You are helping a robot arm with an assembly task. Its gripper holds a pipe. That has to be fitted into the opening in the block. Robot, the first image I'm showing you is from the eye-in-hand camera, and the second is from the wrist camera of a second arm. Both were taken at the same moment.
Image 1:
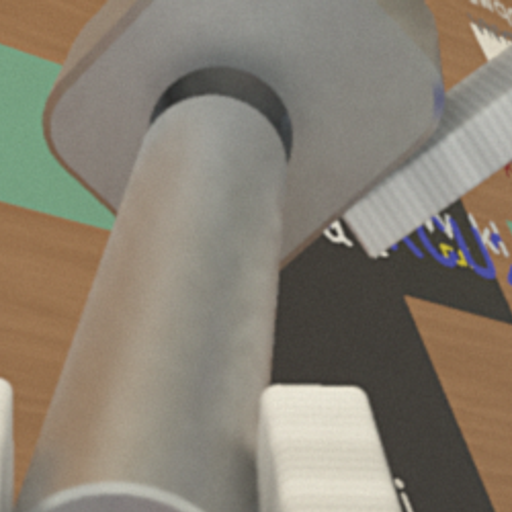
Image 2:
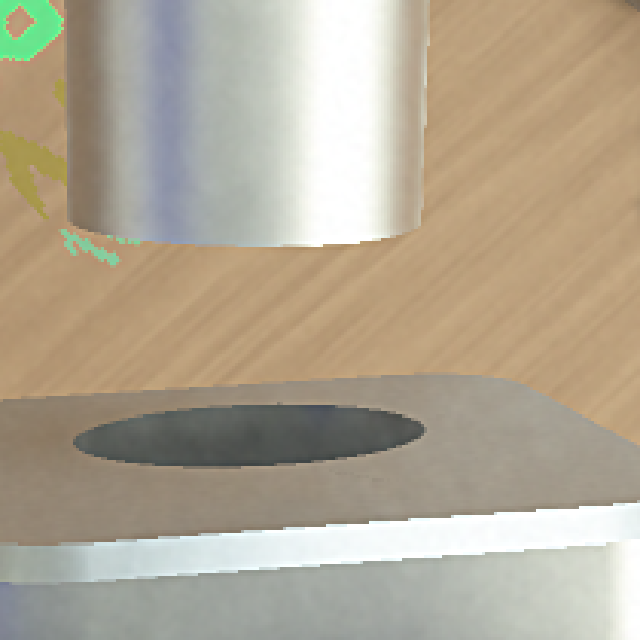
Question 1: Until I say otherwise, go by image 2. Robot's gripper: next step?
Swing the pipe's rear end 3° left and 3° to the far side, pivoting on its tip. Then guide it straight in.
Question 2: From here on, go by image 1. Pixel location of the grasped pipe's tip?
[212, 169]
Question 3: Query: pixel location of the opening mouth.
[220, 138]
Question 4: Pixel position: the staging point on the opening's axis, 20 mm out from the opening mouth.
[208, 193]
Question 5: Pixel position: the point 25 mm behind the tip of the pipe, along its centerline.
[198, 233]
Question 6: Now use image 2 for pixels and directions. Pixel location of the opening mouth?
[249, 433]
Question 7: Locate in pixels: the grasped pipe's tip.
[244, 218]
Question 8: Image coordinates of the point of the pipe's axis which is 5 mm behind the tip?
[245, 126]
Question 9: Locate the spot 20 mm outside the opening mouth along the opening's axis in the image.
[235, 70]
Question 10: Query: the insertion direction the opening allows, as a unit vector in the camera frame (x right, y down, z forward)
[0.04, 0.95, 0.30]
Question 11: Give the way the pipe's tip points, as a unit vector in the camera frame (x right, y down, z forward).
[-0.01, 0.94, 0.35]
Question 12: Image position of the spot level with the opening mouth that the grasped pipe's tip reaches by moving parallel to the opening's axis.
[251, 433]
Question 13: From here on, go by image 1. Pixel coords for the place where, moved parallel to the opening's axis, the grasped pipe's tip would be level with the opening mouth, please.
[219, 137]
